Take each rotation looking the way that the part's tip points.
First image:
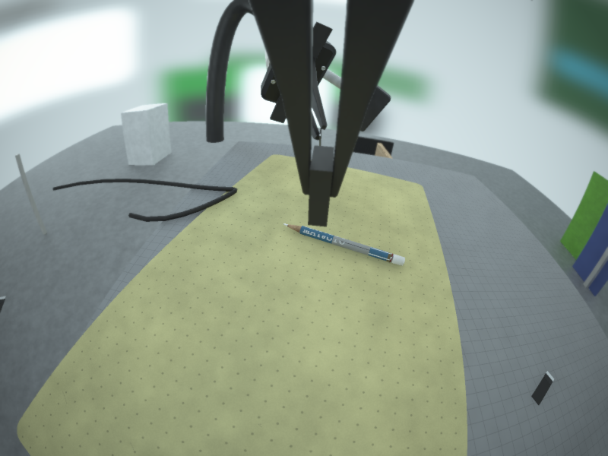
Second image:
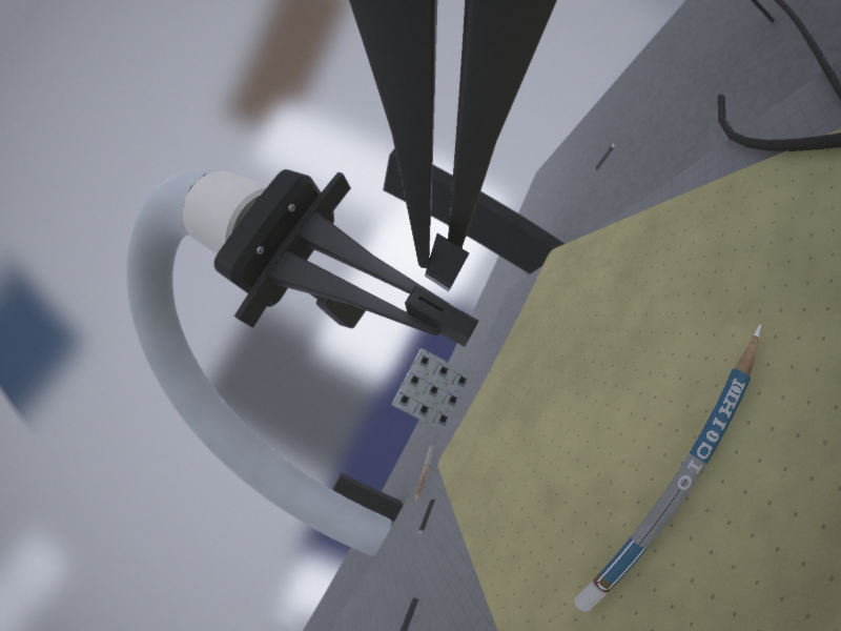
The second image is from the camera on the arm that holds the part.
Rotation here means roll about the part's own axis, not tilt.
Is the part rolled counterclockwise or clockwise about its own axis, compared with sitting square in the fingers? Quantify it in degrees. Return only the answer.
Clockwise, 27°
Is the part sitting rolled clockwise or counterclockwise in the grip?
Clockwise
